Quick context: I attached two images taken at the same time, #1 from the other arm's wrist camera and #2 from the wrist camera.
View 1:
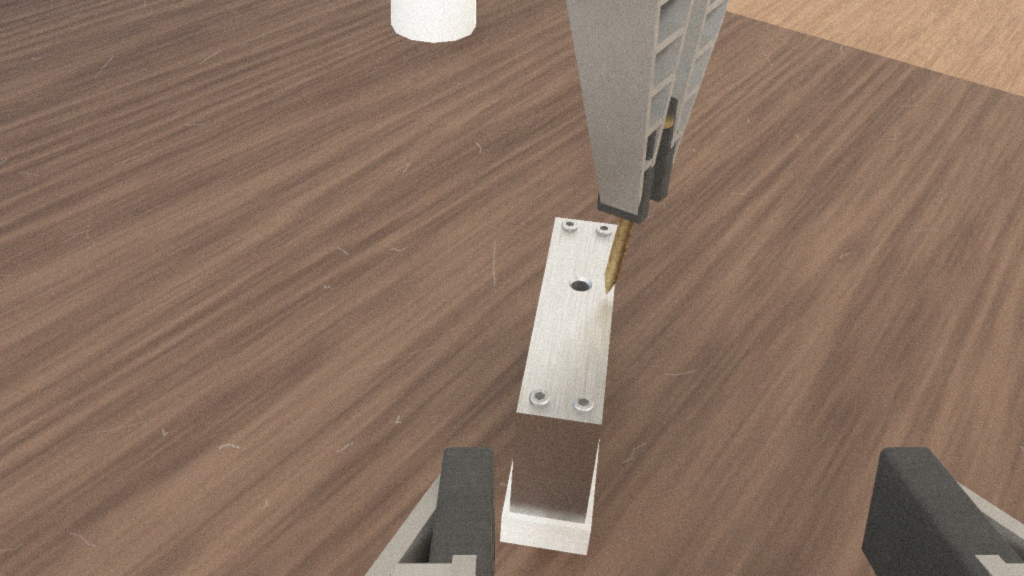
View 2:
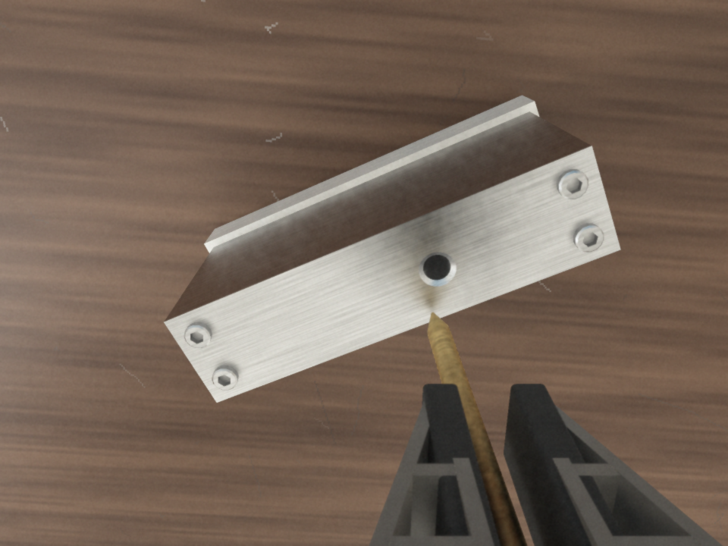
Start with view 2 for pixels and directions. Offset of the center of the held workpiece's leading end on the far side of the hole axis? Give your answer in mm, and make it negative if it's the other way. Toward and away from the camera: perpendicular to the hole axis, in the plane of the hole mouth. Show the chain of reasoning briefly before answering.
View 2: tip at (432, 313), hole at (437, 269)
View 1: tip at (606, 293), hole at (580, 283)
Let g be the gap along the axis, d the offset away from view 2's camera, and s the offset to the right in view 2
s ≈ -3.3 mm
In view 2 it looks 8.6 mm out along the axis: 0.41 g + 0.91 d + 0.03 s = 8.6
In view 1 it looks -2.0 mm out along the axis: 0.78 g - 0.09 d + 0.62 s = -2.0
Solving: g = 1.1 mm, d = 9.1 mm
Answer: 9.1
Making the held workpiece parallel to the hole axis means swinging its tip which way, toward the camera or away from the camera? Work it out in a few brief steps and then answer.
If it were straight, the held workpiece would be seen about 29° from end-on
It's seen about 34° from end-on
Its back end leans 34 - 29 = 5° away from the camera, so its tip points toward the camera
Answer: Away
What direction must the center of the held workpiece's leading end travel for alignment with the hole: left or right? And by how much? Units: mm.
3.3 mm right
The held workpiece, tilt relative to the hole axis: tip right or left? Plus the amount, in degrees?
3° left
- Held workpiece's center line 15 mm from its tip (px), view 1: (617, 255)
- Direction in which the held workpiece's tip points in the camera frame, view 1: [-0.14, 0.78, 0.61]
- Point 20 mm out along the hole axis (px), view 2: (450, 315)
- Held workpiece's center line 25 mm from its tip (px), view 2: (457, 390)
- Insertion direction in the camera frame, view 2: [0.00, -0.40, 0.92]
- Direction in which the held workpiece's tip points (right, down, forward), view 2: [-0.07, -0.47, 0.88]
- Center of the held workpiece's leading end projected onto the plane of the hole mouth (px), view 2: (432, 311)
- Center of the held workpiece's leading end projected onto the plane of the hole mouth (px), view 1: (606, 296)
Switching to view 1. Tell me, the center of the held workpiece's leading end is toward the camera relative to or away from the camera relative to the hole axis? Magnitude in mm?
4.4 mm toward
